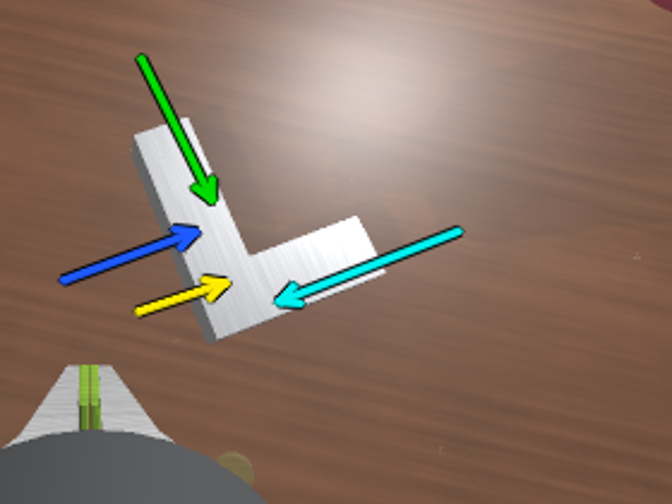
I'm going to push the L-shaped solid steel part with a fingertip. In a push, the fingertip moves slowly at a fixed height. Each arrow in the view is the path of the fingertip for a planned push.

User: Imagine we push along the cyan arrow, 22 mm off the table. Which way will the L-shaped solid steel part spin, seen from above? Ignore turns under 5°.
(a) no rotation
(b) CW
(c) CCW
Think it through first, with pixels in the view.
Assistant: The push goes from [458, 231] to [279, 301].
In the view, it goes mostly left.
The center of mass is at [236, 243]. Projected to the push's height, it's at [240, 239].
The push's line passes below the center of mass.
Pushing left, below the center of mass, turns it clockwise.
Answer: b
